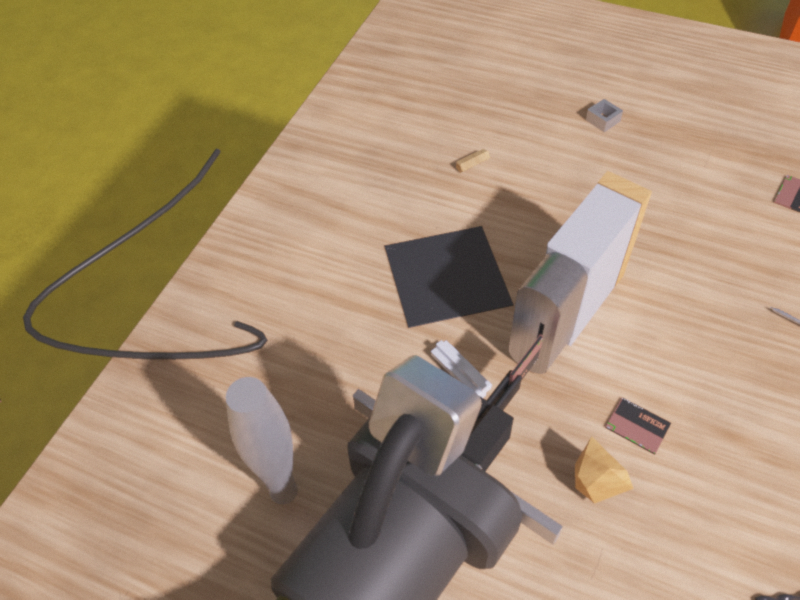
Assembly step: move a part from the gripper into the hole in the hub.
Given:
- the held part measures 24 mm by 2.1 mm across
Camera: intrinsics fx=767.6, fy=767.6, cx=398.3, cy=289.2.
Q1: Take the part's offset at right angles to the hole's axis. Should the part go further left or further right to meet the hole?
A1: left
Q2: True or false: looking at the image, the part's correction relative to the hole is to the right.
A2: False
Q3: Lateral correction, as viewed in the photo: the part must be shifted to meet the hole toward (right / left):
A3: Left
